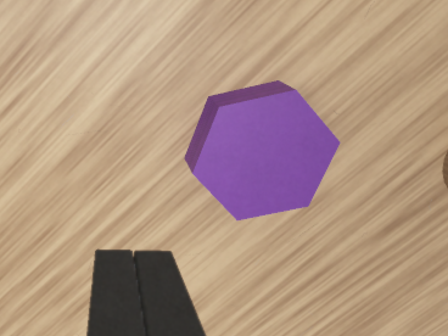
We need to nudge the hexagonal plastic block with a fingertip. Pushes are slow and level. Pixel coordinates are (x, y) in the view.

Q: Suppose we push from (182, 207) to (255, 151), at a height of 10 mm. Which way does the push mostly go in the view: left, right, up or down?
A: right

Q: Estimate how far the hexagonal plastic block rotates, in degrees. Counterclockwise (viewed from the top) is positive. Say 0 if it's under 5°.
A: 0
